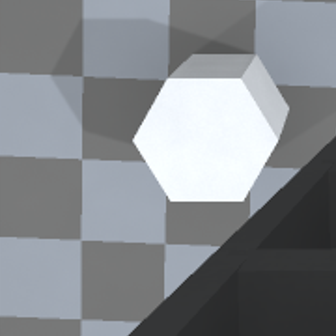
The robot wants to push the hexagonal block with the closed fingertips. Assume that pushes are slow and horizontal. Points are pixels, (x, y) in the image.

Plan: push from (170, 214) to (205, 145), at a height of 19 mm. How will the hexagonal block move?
It slides along with almost no turn.
